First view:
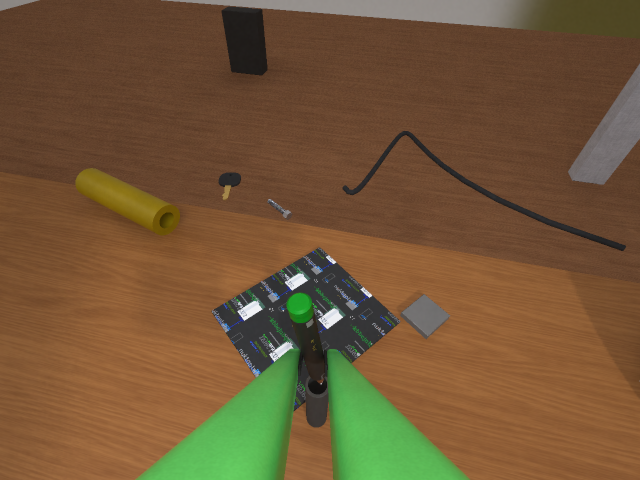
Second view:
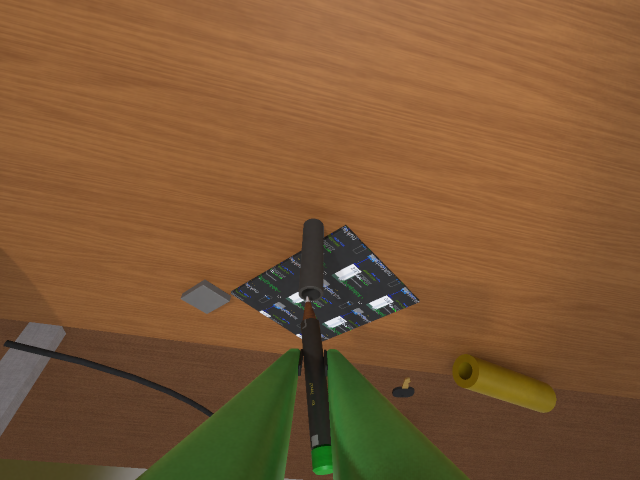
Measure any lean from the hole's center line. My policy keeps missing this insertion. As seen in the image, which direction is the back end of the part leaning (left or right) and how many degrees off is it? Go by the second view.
Right, 7 degrees
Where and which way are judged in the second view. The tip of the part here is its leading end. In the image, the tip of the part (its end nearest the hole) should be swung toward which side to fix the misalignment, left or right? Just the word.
right
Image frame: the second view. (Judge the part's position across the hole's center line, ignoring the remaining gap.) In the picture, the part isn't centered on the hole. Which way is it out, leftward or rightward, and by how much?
Leftward, 2.1 mm
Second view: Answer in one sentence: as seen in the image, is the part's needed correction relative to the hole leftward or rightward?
Its needed correction is rightward.
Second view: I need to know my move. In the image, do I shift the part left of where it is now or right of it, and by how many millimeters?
Right of it, 2.1 mm
